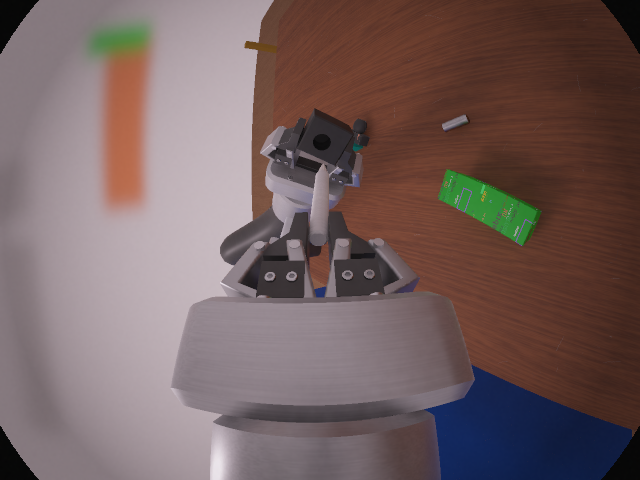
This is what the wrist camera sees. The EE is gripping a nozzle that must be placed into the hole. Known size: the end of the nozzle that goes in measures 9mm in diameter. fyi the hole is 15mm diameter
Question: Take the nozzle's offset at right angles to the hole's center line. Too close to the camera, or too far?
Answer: Too far.
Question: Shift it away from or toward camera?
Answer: Toward
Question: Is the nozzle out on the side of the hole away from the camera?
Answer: Yes
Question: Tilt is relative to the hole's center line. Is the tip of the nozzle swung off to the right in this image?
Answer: Yes.
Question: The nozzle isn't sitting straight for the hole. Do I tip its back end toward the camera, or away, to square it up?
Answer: Away
